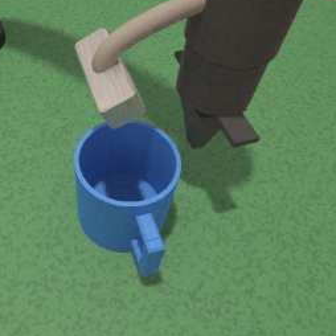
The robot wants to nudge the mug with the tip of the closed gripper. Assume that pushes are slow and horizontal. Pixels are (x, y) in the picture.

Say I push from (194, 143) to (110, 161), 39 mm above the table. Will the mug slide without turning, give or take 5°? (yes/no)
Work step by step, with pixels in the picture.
In the picture, it goes mostly left.
The center of mass is at (125, 196).
The push's line passes above the center of mass.
Pushing left, above the center of mass, turns it counterclockwise.
Answer: no
